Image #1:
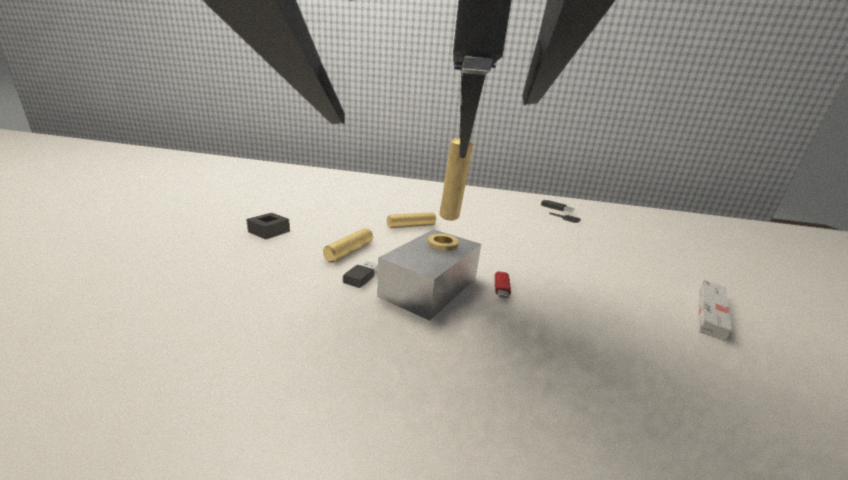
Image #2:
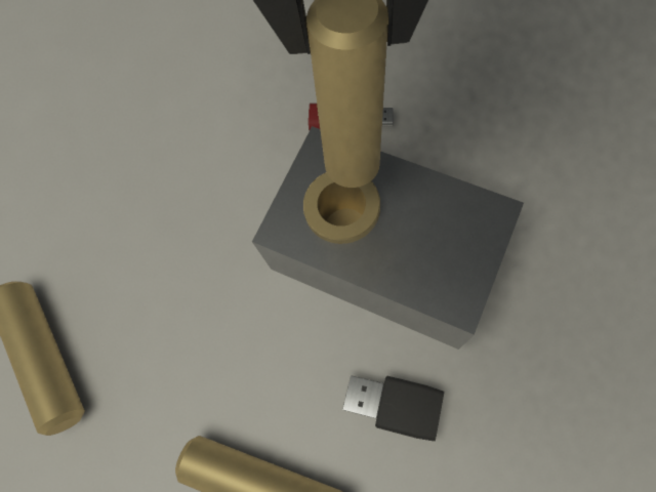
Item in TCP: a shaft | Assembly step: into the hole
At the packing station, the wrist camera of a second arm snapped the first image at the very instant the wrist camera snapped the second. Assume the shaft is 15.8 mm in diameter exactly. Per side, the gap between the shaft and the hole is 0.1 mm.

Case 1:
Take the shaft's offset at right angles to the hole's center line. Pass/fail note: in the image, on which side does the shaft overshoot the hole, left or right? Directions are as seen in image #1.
Right
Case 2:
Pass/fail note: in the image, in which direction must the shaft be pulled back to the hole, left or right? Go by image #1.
Left
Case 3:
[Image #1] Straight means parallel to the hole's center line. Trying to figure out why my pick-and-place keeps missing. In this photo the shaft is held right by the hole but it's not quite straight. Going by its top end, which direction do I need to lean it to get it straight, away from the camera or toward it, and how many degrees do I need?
Away from the camera, 2°
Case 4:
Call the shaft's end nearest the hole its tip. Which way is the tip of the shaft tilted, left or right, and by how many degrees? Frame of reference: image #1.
Left, 3 degrees
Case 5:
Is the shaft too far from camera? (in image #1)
No
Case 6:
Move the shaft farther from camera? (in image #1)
Yes
